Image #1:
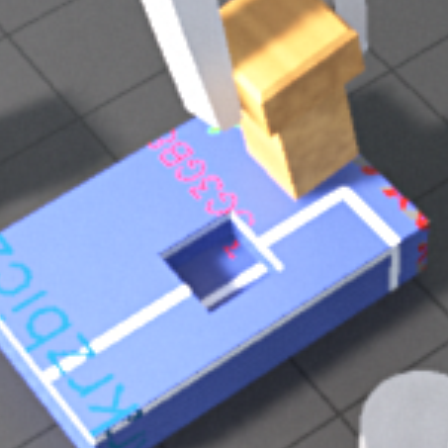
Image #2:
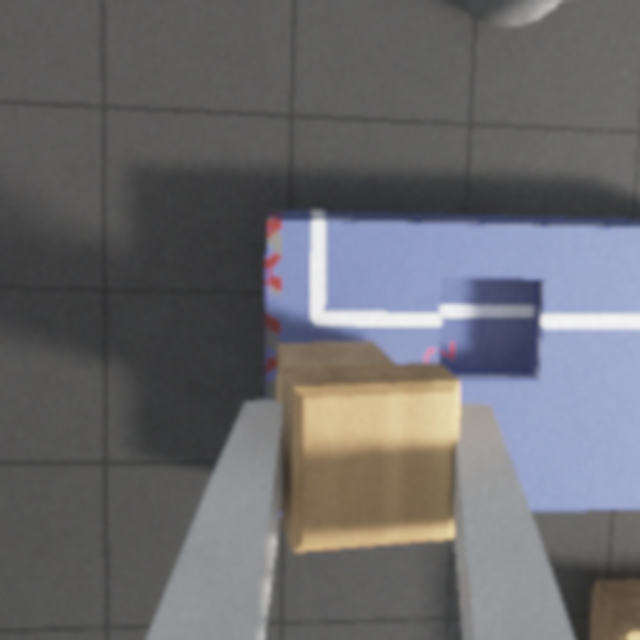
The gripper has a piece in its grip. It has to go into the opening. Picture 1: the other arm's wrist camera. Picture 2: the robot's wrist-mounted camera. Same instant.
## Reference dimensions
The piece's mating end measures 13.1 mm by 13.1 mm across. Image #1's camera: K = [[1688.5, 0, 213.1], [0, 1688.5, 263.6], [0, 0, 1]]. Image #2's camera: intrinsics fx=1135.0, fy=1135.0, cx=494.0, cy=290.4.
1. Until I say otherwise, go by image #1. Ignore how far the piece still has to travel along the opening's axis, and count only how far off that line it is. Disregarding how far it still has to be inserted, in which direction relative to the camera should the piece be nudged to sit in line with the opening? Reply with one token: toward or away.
toward
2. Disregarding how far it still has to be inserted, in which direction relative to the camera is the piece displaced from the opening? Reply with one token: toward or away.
away
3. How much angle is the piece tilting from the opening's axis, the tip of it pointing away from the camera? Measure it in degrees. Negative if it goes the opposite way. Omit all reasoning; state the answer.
5
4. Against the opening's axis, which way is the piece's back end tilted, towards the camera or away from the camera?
Towards
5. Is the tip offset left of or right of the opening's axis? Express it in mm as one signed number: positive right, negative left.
14.7
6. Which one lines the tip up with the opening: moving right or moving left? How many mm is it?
Left, 14.7 mm
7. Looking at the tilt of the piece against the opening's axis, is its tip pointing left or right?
Right
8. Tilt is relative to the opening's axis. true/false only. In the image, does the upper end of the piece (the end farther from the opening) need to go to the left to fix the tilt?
false
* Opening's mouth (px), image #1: (220, 260)
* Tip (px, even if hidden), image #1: (303, 155)
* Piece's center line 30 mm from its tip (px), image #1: (276, 47)
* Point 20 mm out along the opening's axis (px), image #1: (212, 184)
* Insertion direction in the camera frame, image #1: [0.06, 0.57, 0.82]
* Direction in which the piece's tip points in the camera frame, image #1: [0.19, 0.49, 0.85]
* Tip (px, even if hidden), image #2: (324, 387)
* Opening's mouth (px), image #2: (491, 329)
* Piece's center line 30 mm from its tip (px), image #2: (369, 454)
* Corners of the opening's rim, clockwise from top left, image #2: (442, 277), (544, 278), (540, 379), (438, 379)
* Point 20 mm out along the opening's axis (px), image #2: (517, 362)
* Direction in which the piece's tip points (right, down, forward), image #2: [-0.31, -0.17, 0.94]
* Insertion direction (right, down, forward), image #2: [-0.16, -0.17, 0.97]
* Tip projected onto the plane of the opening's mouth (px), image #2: (324, 385)
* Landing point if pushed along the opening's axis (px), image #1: (304, 159)
